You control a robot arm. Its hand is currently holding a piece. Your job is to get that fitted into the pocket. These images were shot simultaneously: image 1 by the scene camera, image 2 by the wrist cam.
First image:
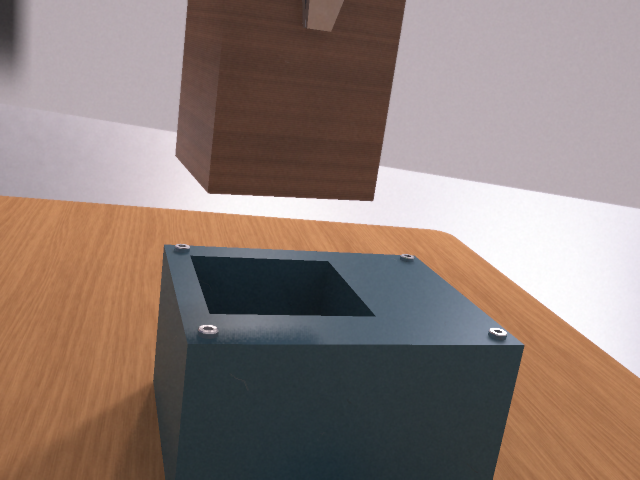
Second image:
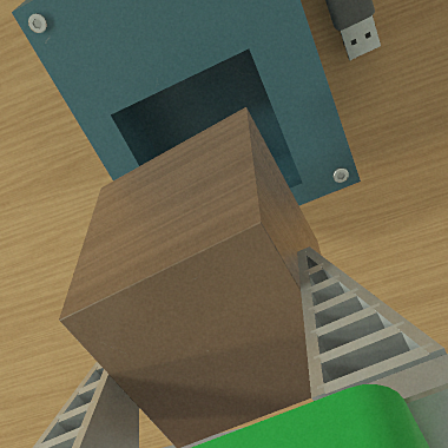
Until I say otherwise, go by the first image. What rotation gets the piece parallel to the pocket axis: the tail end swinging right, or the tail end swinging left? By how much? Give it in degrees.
0 degrees

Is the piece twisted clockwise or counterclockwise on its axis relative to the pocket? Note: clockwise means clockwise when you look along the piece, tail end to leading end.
Counterclockwise

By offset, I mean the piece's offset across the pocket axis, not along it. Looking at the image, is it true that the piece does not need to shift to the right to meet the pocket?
No

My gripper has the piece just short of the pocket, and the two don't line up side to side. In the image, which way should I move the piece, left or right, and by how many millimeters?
Right, 6.3 mm

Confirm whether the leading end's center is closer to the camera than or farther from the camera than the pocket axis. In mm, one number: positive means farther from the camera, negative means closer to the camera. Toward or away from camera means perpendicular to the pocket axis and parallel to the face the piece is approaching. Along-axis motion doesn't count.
0.3

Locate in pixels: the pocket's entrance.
(276, 284)

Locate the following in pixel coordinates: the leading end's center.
(268, 177)

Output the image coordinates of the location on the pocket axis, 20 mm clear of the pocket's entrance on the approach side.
(284, 221)

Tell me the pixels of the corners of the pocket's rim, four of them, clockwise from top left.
(190, 255), (328, 261), (376, 316), (209, 313)

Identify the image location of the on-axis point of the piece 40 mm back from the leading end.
(285, 36)

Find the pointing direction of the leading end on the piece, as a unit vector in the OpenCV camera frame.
[-0.13, 0.95, 0.27]

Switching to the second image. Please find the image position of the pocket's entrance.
(209, 150)

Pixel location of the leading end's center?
(212, 214)

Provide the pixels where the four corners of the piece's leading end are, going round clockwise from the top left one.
(101, 187), (246, 106), (317, 240), (185, 301)

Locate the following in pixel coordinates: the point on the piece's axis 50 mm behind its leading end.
(212, 320)

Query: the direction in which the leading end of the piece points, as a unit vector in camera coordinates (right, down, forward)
[0.00, -0.62, 0.79]

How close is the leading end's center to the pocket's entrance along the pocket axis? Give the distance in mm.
32.4 mm

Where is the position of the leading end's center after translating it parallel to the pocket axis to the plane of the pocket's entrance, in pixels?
(212, 168)

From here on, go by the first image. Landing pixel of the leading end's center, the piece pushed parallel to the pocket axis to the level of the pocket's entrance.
(256, 281)
